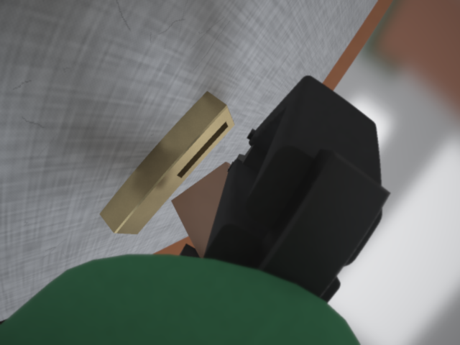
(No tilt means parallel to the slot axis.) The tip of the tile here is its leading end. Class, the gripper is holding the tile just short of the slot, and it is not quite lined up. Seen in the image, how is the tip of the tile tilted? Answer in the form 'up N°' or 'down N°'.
up 18°
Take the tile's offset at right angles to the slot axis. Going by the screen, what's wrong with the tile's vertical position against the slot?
It's low
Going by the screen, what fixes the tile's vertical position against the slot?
Bring it higher
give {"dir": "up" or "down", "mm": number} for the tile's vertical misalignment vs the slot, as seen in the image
{"dir": "down", "mm": 17.3}
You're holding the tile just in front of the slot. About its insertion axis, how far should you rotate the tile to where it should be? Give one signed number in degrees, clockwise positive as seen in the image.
+13°
